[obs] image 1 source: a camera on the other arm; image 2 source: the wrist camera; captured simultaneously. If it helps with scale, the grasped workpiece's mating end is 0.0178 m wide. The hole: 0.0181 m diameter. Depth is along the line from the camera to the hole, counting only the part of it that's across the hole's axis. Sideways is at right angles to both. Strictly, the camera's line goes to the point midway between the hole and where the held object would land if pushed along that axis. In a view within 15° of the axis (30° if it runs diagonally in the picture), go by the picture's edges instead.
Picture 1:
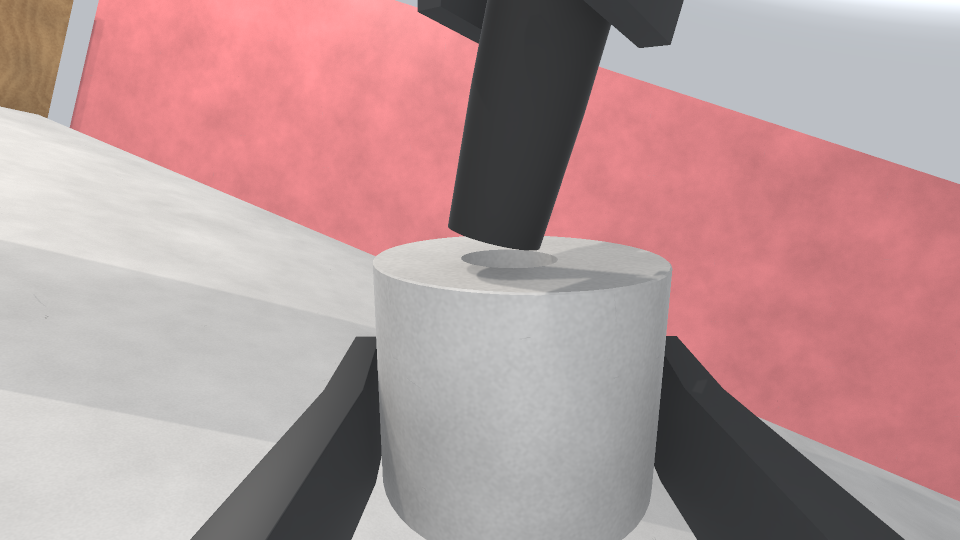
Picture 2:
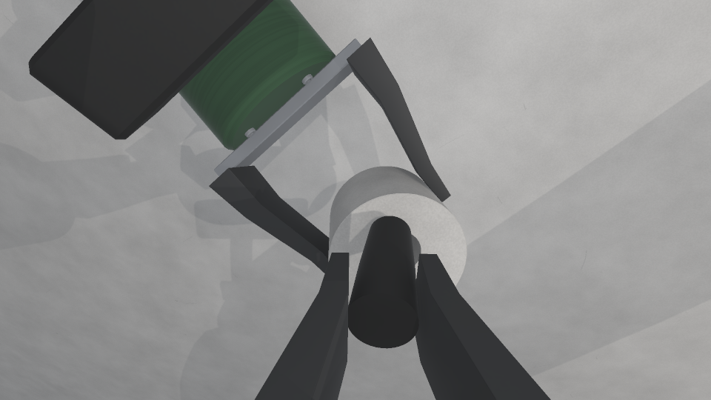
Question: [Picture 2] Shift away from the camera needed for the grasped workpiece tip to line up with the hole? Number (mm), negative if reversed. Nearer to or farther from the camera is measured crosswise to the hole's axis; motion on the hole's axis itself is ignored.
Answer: 11
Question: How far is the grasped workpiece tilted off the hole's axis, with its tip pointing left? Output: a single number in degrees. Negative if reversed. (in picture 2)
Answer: -13
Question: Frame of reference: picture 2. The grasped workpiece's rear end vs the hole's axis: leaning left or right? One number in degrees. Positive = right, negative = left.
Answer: -13
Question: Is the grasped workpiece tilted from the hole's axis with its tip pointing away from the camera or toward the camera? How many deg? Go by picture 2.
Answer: 3° toward
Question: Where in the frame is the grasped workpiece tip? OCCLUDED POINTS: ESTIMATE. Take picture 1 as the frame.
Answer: (494, 236)
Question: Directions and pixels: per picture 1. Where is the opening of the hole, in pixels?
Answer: (509, 258)
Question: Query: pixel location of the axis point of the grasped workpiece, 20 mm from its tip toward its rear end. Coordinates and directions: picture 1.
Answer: (524, 110)
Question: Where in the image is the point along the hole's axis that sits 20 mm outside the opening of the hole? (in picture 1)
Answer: (511, 148)
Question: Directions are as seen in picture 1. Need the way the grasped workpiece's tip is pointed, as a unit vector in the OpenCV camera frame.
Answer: [-0.23, 0.94, 0.23]
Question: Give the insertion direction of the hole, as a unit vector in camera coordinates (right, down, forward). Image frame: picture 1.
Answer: [0.00, 0.98, 0.22]
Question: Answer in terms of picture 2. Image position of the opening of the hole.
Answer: (398, 252)
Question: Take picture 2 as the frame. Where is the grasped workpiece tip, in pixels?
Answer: (390, 234)
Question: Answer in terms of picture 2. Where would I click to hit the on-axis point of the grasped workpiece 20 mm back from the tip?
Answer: (387, 267)
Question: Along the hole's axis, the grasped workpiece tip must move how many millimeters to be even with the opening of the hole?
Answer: 6 mm
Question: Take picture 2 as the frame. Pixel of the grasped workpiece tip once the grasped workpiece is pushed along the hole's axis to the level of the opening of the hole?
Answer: (387, 228)
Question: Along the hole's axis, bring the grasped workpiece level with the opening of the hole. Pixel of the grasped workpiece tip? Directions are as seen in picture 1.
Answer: (493, 270)
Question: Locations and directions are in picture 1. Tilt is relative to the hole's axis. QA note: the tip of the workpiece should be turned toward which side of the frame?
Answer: Right
